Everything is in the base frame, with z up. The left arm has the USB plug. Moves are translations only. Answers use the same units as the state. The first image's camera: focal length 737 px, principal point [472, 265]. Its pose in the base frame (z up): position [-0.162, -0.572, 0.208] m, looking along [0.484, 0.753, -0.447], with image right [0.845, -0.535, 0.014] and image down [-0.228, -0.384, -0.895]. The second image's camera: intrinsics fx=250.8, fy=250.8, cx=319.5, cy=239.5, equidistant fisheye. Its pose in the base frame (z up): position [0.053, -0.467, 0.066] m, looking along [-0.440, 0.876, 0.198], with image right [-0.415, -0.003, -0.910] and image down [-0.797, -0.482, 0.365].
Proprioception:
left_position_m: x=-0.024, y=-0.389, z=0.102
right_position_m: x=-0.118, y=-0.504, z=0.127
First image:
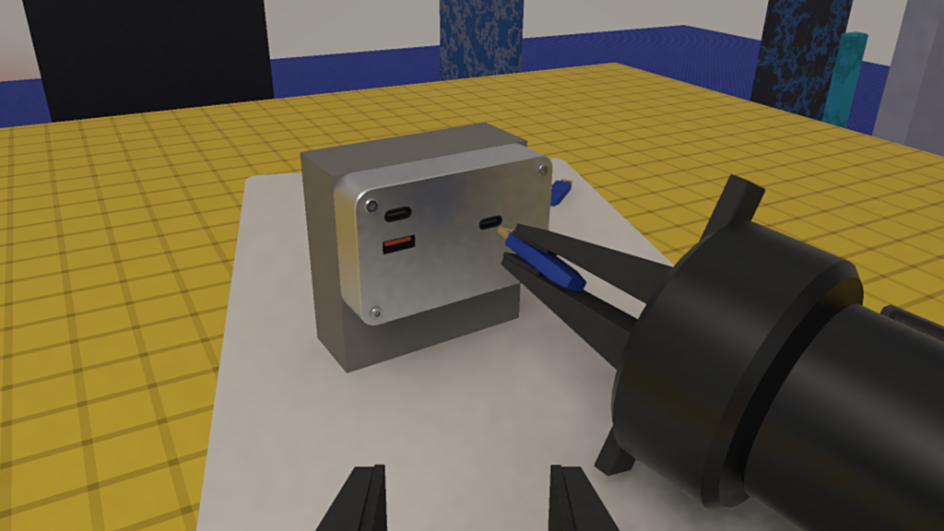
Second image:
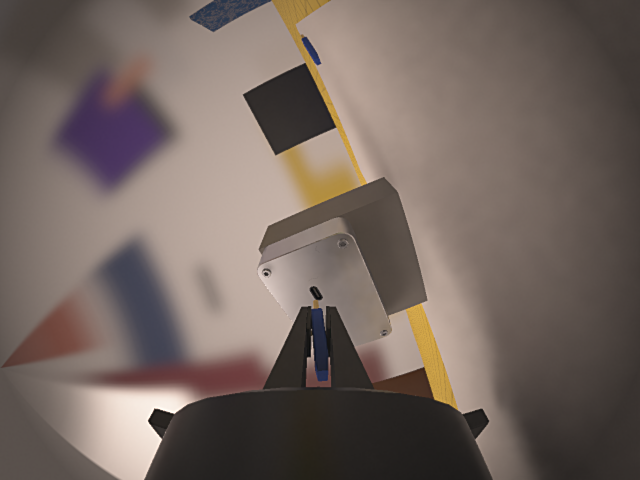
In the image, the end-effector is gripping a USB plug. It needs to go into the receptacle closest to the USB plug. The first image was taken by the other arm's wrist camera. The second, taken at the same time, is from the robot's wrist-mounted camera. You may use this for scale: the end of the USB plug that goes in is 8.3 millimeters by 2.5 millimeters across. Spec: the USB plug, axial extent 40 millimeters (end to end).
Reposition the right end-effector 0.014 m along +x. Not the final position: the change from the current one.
x=0.014, y=0.000, z=0.000
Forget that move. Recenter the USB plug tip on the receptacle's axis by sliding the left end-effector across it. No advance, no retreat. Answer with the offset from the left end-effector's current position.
x=0.000, y=0.000, z=0.000
